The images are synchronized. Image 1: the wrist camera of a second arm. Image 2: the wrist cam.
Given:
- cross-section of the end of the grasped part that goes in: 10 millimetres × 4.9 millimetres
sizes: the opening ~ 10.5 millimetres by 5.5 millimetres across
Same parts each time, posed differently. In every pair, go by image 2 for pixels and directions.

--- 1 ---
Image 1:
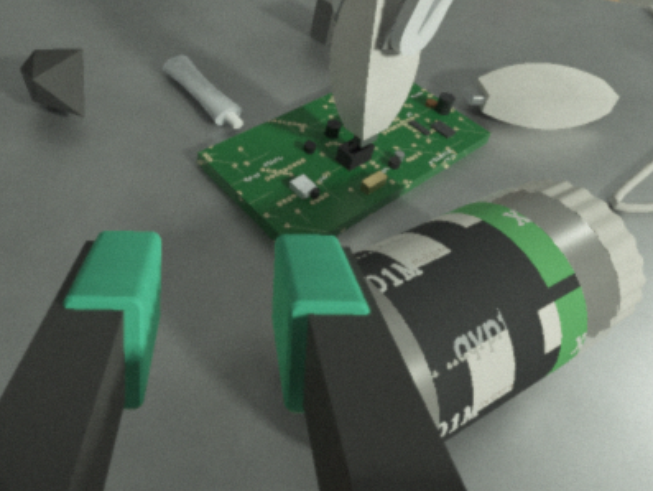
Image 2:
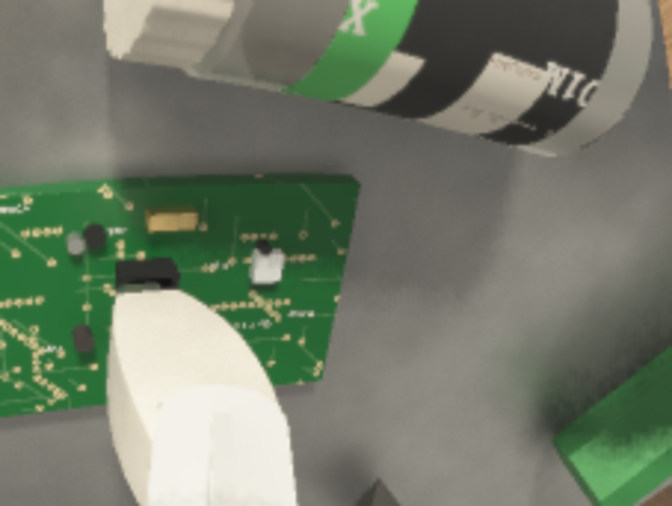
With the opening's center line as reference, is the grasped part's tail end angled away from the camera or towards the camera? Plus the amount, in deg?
Away, 8°

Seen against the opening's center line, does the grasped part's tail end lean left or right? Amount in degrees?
Right, 1°

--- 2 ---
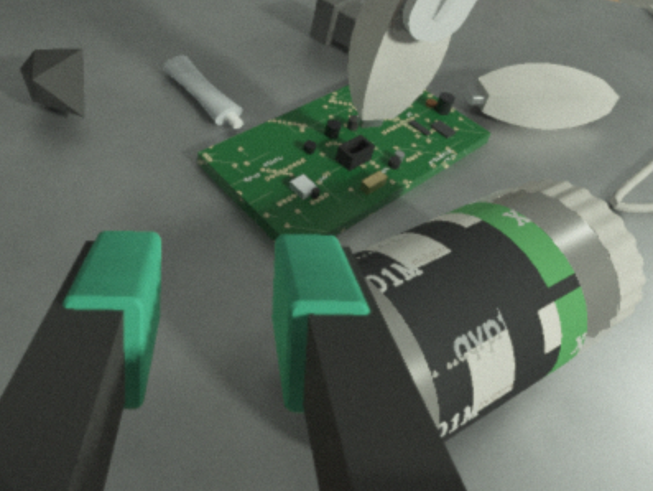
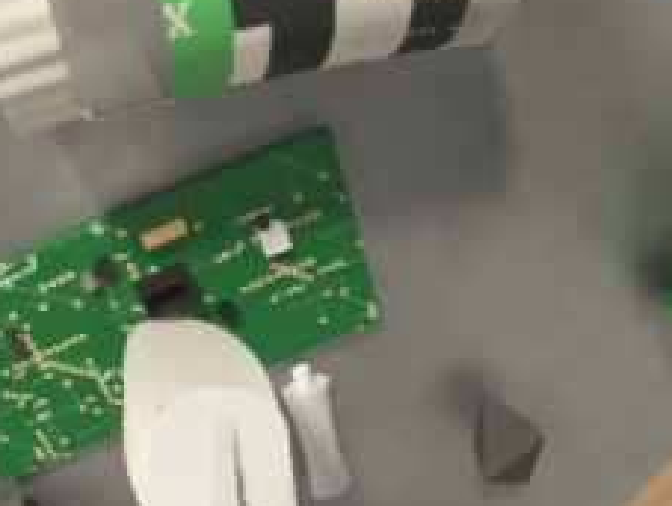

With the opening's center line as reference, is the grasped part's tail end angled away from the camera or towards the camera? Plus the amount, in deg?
Towards, 3°

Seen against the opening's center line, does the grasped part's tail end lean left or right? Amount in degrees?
0°

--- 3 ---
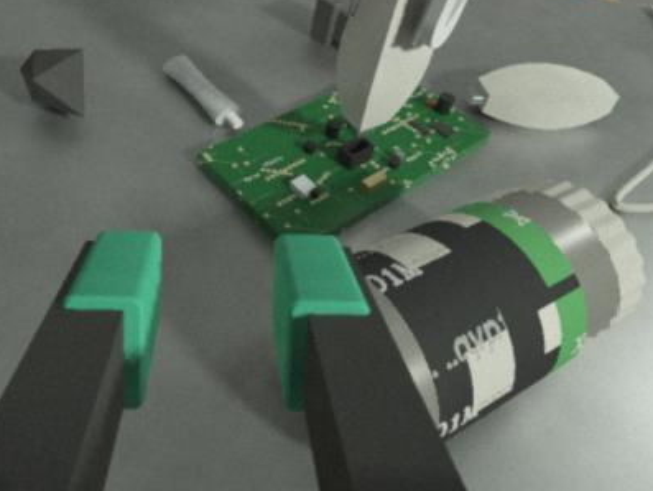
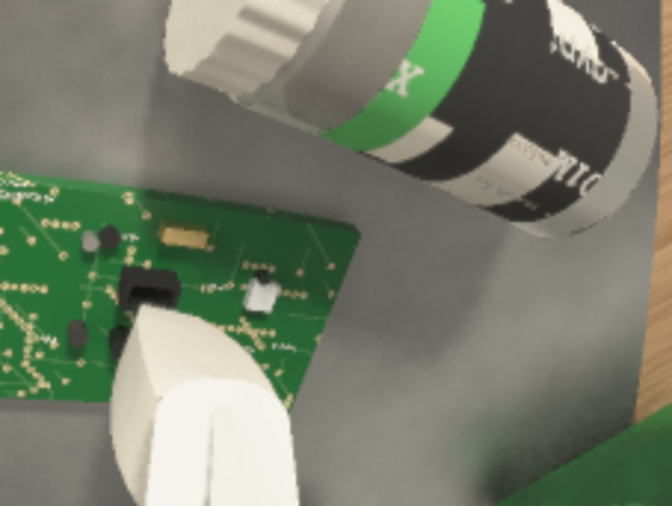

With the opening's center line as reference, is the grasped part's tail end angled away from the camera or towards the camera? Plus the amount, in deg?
0°

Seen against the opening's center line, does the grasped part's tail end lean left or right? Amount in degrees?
0°
